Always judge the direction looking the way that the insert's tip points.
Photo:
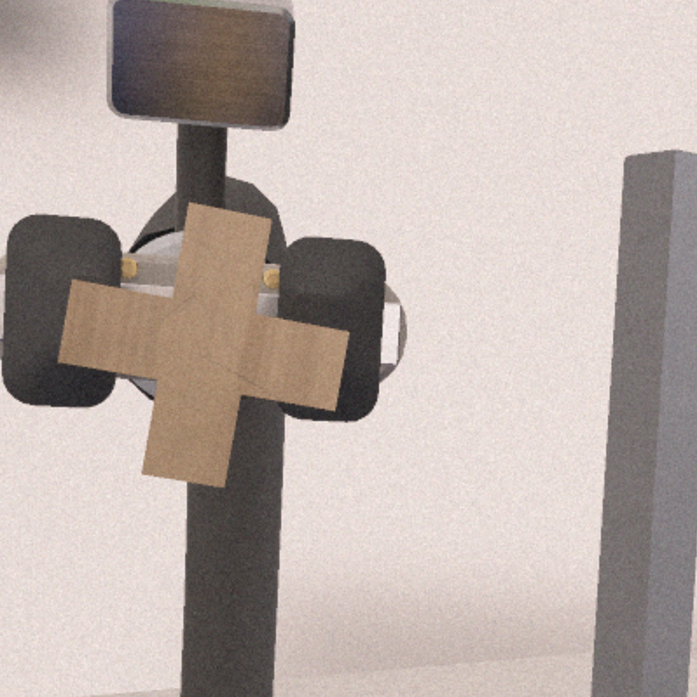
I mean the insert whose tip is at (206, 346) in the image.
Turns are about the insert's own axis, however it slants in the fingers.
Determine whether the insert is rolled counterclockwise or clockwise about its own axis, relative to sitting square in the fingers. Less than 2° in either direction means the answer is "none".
Counterclockwise
